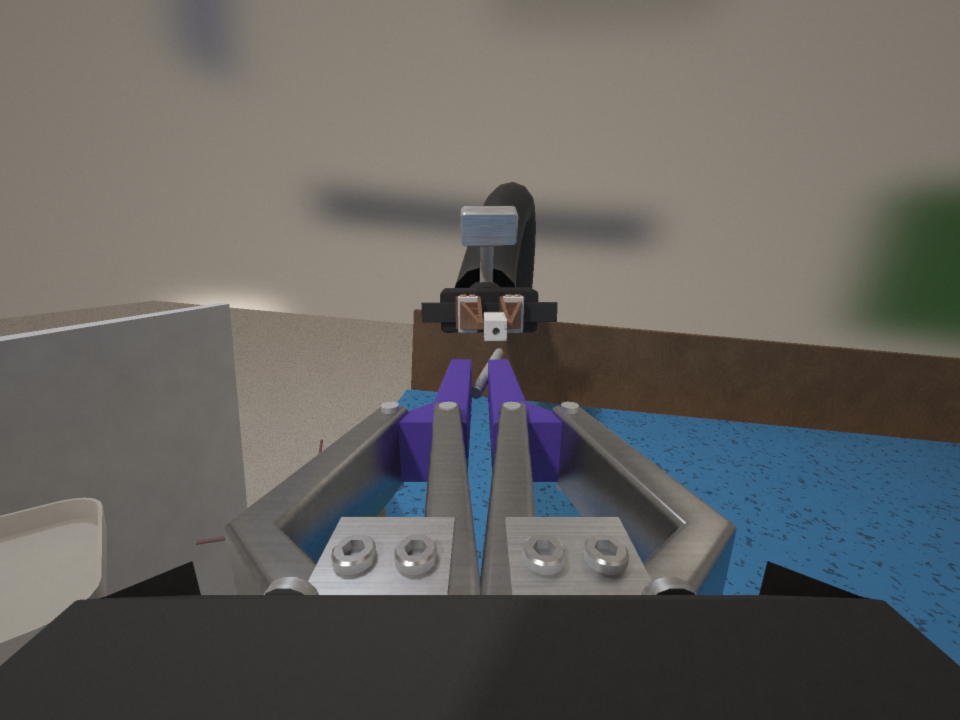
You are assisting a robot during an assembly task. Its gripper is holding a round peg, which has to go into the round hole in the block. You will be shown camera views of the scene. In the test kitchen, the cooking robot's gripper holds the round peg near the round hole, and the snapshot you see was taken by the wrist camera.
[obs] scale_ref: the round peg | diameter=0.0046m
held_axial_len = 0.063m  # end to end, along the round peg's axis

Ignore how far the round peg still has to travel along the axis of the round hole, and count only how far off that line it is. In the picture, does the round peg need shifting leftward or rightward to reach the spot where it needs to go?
It needs shifting rightward.
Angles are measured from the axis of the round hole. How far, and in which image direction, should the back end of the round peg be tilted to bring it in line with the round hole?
10.5° to the right
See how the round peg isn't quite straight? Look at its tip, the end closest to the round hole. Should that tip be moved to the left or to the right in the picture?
Left
